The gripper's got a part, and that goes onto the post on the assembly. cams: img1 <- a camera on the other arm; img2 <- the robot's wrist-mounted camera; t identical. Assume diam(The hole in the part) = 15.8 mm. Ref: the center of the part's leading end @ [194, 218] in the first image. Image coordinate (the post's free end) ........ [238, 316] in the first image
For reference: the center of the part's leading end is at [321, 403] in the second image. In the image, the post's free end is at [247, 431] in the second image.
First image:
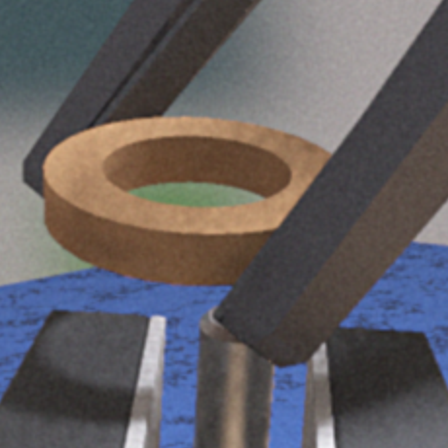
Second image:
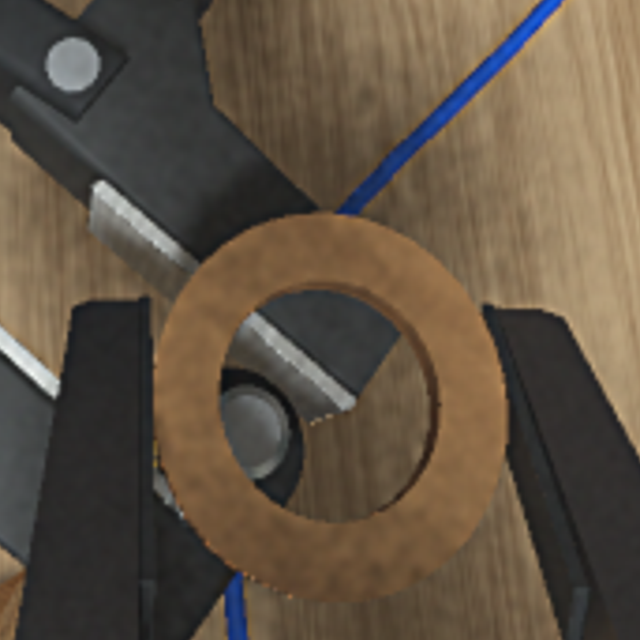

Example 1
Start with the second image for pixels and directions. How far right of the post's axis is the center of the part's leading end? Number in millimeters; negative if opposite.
4.9

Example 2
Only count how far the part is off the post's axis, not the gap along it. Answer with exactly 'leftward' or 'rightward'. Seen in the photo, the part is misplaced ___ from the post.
rightward
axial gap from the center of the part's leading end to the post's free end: 7.3 mm

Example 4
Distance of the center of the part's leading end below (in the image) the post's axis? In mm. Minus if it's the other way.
-1.4

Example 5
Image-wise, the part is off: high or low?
High
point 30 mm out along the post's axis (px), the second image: [288, 394]
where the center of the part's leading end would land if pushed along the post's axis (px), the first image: [191, 296]

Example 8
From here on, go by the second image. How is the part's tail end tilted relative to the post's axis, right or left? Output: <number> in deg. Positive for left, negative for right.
0
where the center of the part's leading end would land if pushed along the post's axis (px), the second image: [310, 411]
